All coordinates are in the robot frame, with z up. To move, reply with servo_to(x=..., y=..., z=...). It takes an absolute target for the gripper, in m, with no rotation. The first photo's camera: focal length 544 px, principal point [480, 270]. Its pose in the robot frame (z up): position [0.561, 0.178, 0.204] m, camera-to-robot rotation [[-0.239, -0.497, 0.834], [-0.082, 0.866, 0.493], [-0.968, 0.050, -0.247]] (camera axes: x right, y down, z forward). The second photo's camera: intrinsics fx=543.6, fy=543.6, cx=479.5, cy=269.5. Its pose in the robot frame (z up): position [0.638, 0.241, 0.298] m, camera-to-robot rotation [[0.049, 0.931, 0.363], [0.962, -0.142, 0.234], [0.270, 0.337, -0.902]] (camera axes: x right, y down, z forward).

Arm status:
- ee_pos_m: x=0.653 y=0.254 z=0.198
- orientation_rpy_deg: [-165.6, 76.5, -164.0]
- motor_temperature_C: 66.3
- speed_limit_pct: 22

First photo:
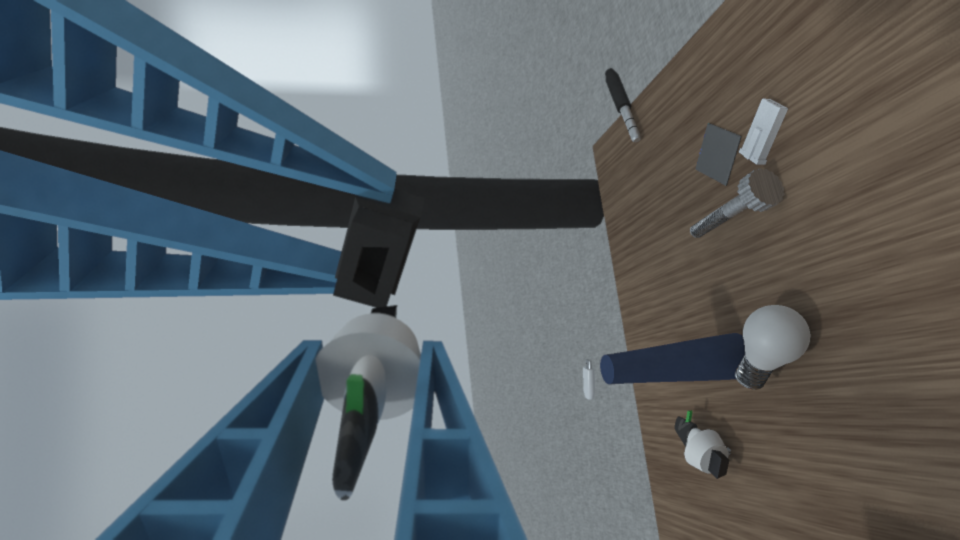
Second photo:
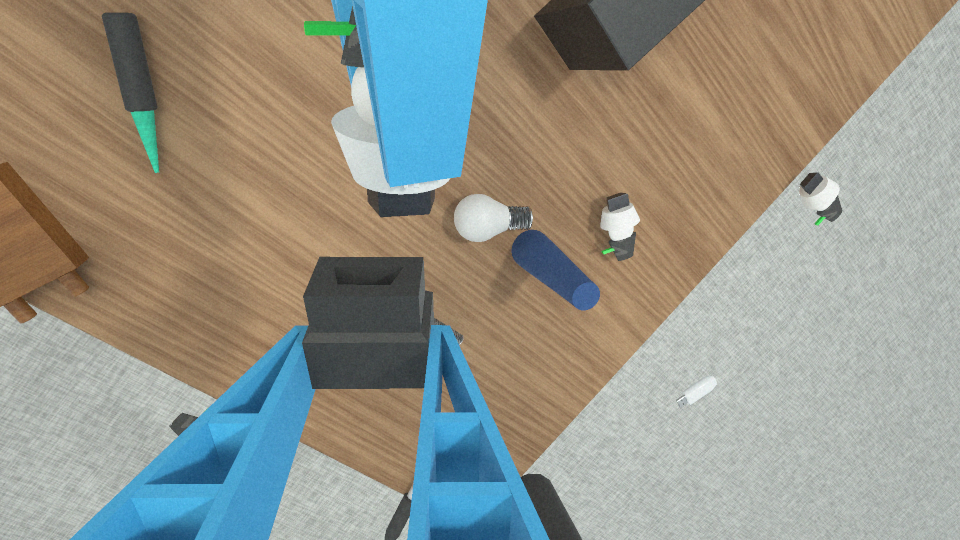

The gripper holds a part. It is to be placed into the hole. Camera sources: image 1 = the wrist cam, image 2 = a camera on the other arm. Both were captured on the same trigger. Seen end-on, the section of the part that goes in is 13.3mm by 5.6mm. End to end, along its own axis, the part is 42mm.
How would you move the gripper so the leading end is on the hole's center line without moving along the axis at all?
servo_to(x=0.654, y=0.245, z=0.203)
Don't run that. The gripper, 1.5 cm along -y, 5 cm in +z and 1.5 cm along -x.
servo_to(x=0.638, y=0.239, z=0.248)
